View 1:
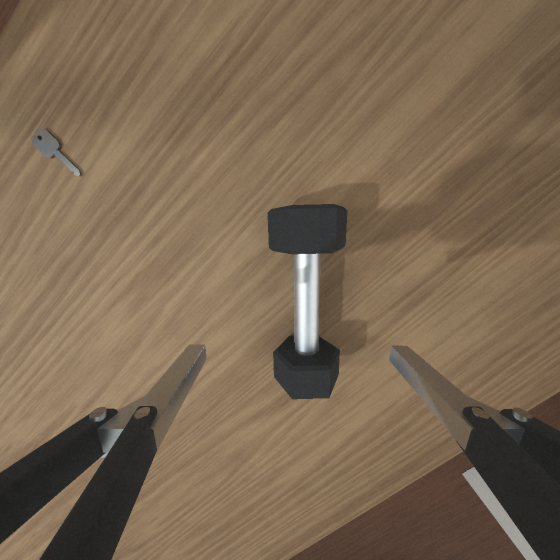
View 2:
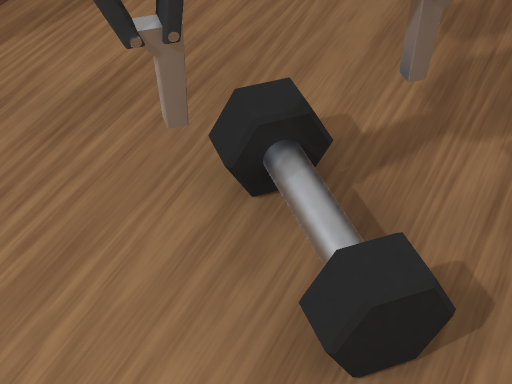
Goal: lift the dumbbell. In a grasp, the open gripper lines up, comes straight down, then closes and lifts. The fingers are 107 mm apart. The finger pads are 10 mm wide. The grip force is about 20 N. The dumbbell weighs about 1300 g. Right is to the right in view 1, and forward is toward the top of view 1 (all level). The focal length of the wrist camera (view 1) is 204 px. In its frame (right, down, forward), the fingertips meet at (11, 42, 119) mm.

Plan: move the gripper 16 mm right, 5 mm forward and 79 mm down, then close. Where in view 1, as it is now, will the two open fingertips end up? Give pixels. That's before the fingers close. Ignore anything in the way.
(250, 298) and (363, 299)

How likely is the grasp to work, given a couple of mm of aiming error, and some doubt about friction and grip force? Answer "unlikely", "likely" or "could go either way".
could go either way

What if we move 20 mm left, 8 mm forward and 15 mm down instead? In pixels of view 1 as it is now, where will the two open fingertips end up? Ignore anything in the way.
(181, 327) and (348, 328)

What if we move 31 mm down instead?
(220, 327) and (367, 328)

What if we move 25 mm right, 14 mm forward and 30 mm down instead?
(254, 309) and (405, 310)

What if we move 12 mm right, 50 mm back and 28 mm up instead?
(219, 472) and (428, 471)

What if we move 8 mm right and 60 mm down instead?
(238, 311) and (362, 312)

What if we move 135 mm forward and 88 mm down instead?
(227, 145) and (355, 148)

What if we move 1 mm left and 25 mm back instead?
(208, 389) and (383, 389)

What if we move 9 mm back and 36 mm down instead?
(223, 334) and (363, 335)
